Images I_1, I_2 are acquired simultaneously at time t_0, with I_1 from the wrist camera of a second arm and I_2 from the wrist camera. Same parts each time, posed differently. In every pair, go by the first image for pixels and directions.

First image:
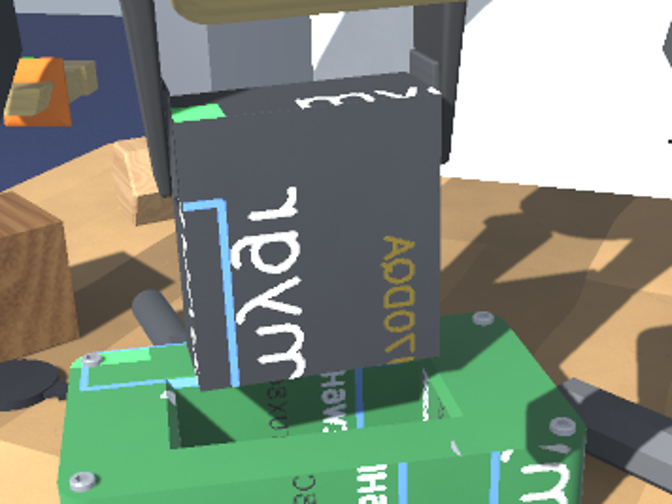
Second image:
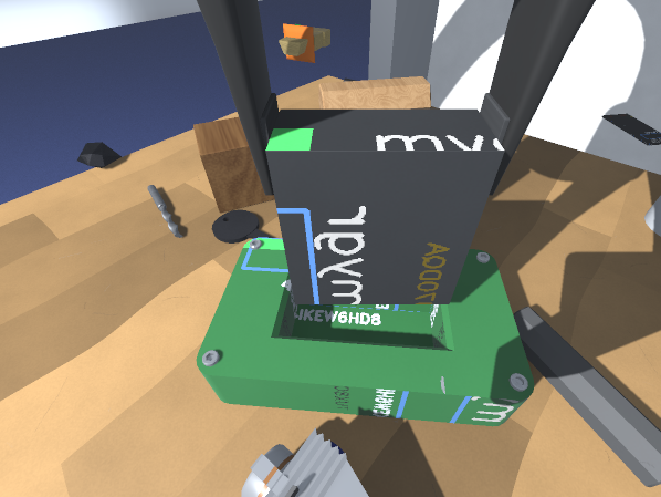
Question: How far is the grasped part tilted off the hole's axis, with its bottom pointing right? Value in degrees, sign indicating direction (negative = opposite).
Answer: 0

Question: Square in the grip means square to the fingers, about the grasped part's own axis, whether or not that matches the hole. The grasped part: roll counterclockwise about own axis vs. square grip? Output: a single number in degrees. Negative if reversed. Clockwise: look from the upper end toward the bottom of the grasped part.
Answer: 0

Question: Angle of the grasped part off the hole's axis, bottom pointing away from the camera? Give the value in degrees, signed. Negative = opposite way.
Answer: 0

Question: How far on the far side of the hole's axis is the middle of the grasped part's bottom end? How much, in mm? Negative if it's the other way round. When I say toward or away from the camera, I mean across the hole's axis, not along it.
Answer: 7

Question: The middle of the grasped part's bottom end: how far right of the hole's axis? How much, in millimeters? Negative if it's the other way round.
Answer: 1
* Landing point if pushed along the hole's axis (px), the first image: [311, 381]

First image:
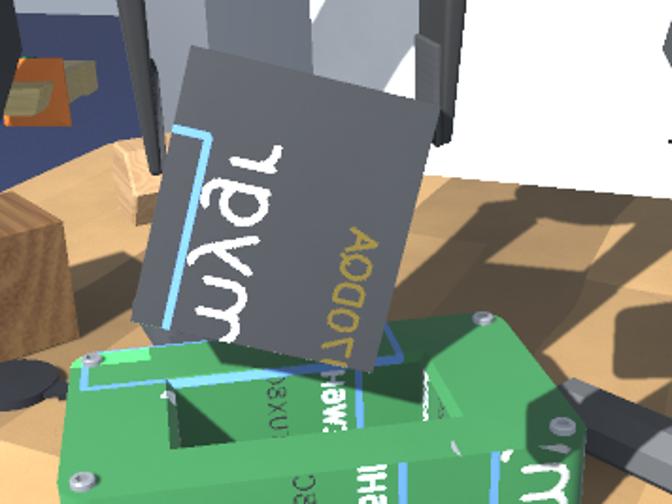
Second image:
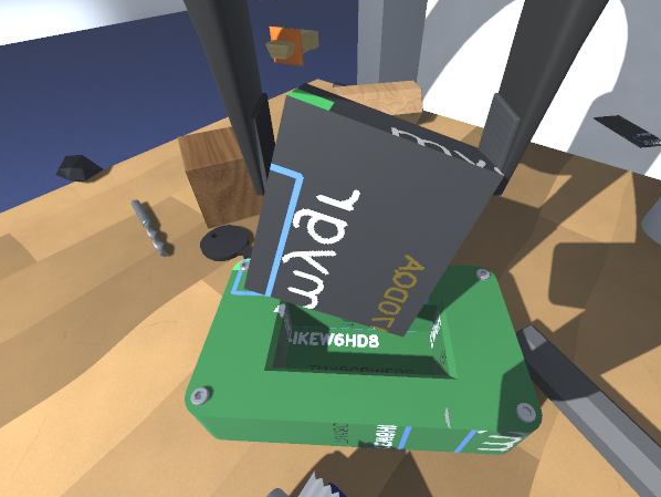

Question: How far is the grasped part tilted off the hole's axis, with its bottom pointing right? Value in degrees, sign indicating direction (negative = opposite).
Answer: -17

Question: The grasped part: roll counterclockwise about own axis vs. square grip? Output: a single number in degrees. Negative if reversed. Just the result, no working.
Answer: -5

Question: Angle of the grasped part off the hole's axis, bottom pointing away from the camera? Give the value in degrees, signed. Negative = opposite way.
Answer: -14

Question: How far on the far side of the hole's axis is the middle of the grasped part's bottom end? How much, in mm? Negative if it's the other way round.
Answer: 7

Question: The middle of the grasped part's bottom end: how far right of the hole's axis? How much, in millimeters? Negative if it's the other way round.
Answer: -13
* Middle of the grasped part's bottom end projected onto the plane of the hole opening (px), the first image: [253, 385]

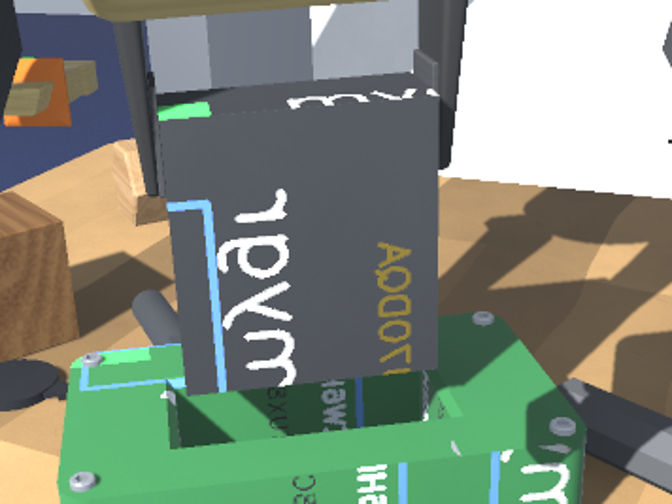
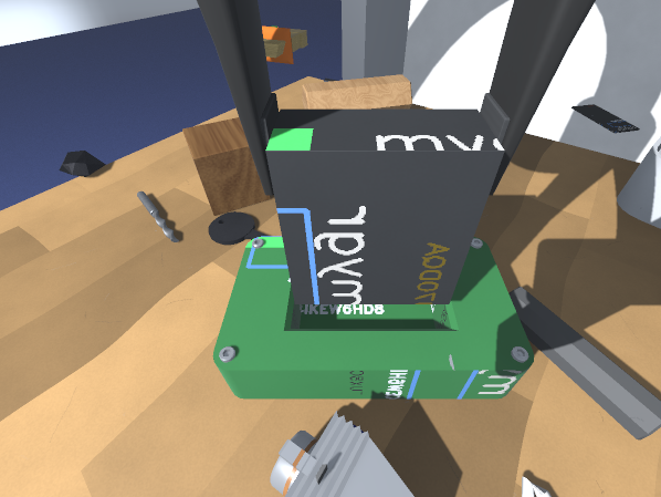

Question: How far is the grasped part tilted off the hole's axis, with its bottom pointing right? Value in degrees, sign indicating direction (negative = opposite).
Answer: 0

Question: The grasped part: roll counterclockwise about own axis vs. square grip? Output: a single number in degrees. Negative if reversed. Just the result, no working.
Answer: 0

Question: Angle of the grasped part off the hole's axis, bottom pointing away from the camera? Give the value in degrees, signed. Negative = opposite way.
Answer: 0

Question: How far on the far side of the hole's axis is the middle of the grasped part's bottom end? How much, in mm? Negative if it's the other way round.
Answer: 0

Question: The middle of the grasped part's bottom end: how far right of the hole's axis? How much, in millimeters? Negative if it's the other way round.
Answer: 0
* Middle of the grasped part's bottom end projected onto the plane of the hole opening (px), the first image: [306, 396]

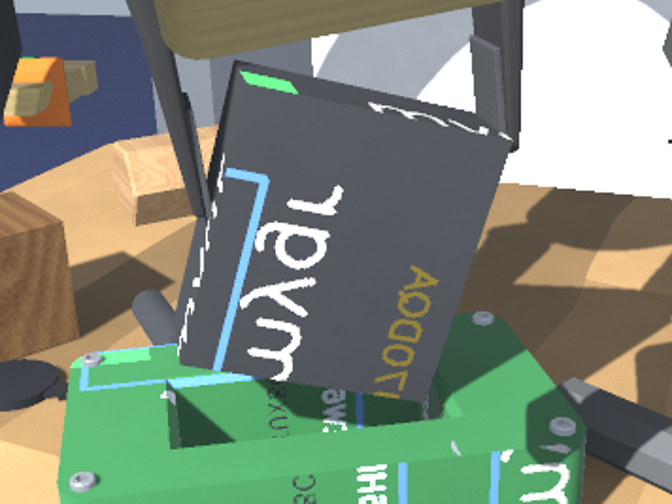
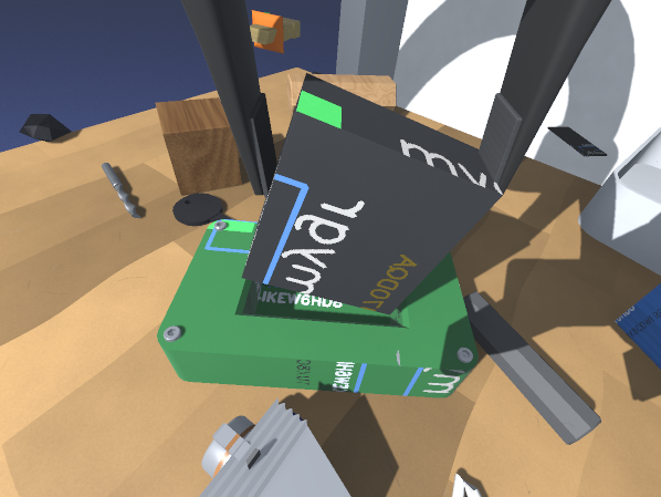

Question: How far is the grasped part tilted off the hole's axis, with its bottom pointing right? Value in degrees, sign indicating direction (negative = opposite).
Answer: -17

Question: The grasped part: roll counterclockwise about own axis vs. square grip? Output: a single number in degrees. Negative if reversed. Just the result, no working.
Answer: 0

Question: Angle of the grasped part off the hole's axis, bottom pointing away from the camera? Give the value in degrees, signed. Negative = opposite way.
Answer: -2

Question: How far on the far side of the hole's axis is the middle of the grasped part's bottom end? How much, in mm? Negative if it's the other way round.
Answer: -2

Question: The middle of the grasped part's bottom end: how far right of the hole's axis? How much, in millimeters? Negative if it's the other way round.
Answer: -2
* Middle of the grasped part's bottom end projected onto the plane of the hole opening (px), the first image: [298, 401]

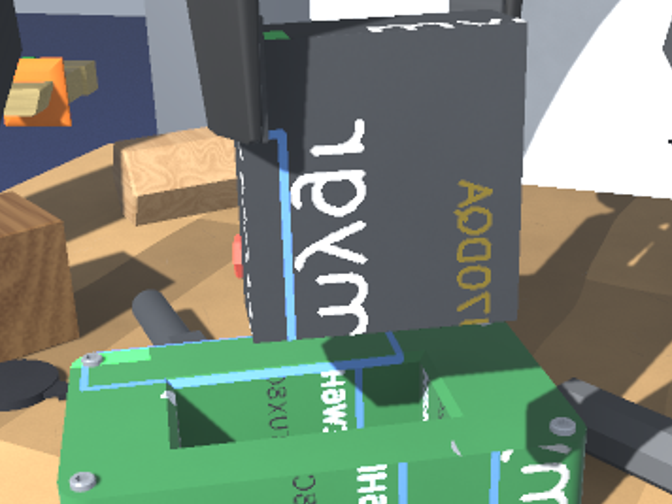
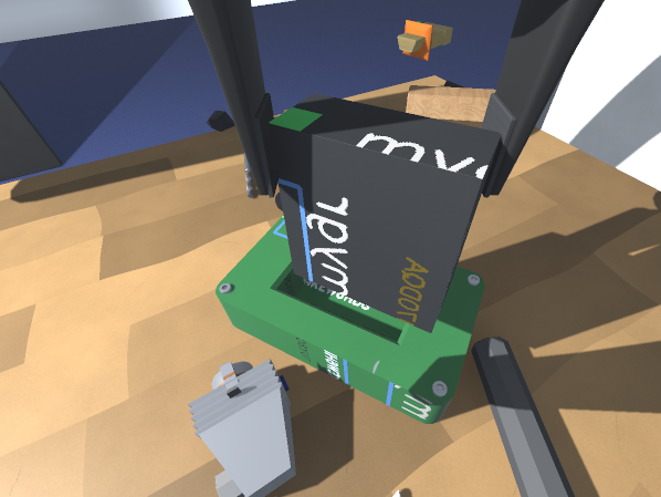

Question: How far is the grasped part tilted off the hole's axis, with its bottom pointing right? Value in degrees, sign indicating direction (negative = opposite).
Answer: 0

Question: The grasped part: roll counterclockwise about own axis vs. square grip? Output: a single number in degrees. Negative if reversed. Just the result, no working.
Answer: -28

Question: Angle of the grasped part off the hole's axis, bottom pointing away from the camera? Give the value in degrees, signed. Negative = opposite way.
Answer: -3

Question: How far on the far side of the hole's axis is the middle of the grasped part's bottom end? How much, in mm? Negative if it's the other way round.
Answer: -5

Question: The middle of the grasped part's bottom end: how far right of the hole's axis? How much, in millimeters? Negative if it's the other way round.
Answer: 16
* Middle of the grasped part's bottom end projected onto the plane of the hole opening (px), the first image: [377, 405]
